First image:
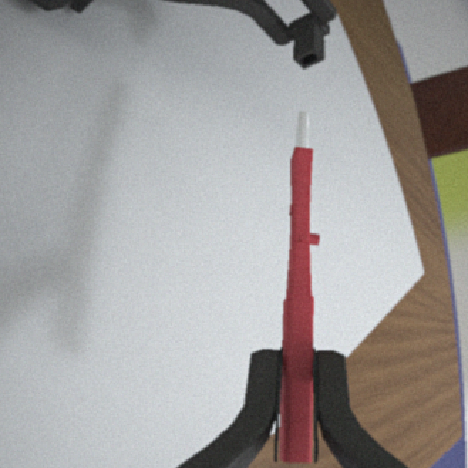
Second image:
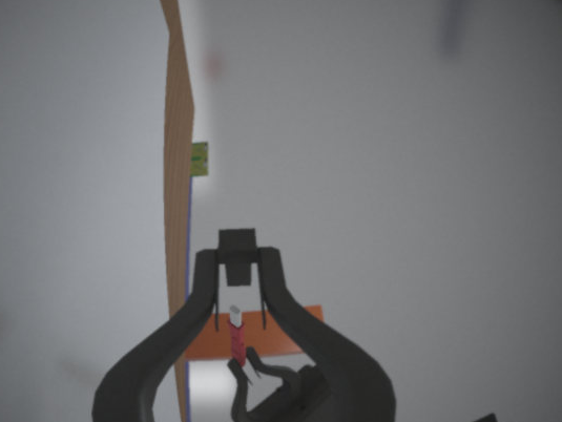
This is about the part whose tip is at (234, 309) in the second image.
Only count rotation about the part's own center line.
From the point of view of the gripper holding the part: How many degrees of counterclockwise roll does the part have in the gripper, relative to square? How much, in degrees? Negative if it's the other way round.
-12

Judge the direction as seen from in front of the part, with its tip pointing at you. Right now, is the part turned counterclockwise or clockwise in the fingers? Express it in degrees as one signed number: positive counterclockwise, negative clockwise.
12

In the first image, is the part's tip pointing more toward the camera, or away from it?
away

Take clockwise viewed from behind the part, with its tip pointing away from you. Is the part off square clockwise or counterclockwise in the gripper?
clockwise
